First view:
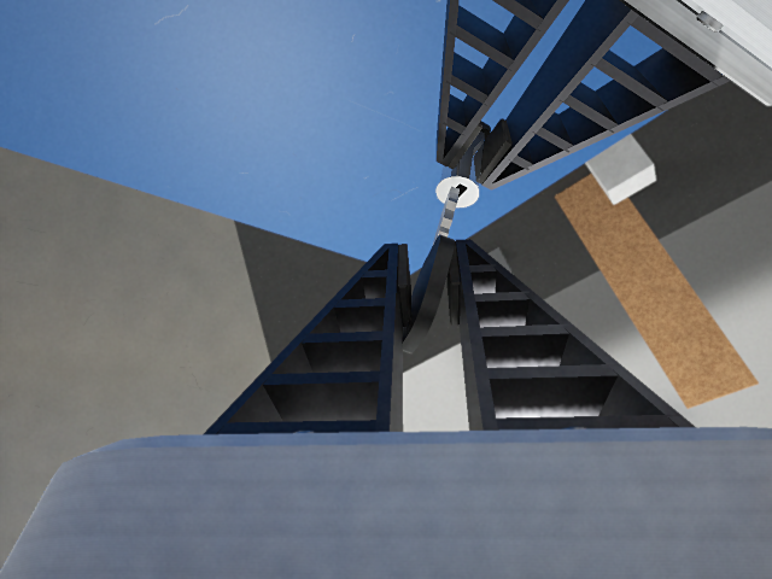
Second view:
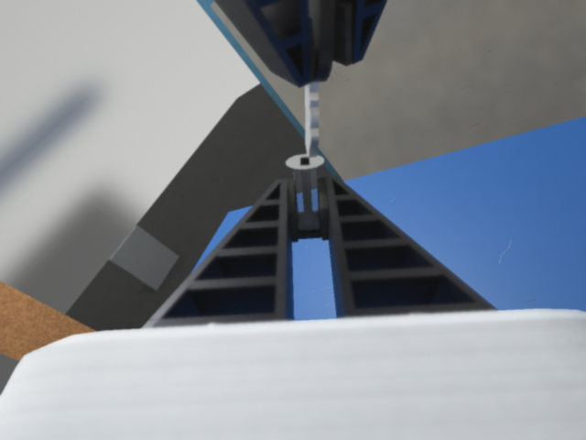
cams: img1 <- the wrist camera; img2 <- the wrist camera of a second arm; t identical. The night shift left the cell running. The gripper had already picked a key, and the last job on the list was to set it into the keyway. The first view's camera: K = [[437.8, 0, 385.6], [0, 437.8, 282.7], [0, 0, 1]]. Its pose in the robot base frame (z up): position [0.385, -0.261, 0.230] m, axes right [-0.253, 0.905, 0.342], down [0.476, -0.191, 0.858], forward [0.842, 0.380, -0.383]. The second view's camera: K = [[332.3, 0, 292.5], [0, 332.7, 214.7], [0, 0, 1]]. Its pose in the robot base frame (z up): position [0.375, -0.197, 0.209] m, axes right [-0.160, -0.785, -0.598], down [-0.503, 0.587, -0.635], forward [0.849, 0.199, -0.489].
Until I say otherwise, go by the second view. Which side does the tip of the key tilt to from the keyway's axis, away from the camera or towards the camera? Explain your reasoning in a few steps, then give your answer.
If it were straight, the key would be seen about 68° from end-on
It's seen about 73° from end-on
Its back end leans 73 - 68 = 5° away from the camera, so its tip points towards the camera
Final answer: Towards
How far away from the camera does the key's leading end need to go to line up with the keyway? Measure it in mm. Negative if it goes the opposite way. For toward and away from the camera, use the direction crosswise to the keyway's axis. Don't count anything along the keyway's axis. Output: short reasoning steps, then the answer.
The second view: tip at (312, 156), keyway at (304, 161)
The first view: tip at (454, 189), keyway at (457, 192)
Let g be the gap along the axis, d the offset away from the second view's camera, and s the offset to the right in the second view
s ≈ 2.4 mm
In the second view it looks 1.4 mm out along the axis: 0.93 g + 0.38 d = 1.4
In the first view it looks -0.9 mm across the axis (right is positive): -0.45 d - 0.89 s = -0.9
Solving: g = 2.6 mm, d = -2.7 mm
Final answer: +2.7
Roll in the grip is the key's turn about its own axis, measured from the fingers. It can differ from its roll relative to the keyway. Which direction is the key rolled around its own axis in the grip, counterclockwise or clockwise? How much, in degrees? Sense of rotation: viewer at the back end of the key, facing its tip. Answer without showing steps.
Clockwise, 17°
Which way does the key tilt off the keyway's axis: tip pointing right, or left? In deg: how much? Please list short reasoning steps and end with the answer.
Tip at (312, 156)
30 mm back along its center line: (312, 48)
If it were straight, that would be at (306, 49)
The difference has a component of 5.8 px right
At about 3.75 px/mm, that's 5.8 / 3.75 = 1.5 mm
Its back end leans asin(1.5 / 30) = 3° that way, so its tip points left
Final answer: Left, 3°
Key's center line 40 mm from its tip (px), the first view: (419, 313)
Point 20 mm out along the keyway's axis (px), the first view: (448, 246)
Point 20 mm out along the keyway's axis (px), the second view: (300, 97)
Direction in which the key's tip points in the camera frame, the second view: [0.03, 0.89, 0.45]
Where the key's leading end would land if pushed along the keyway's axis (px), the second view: (312, 164)
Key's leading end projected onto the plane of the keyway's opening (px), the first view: (455, 183)
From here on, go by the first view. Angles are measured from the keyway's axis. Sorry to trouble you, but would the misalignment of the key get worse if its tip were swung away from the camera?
No
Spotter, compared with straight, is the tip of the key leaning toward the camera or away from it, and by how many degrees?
Toward the camera, 3°
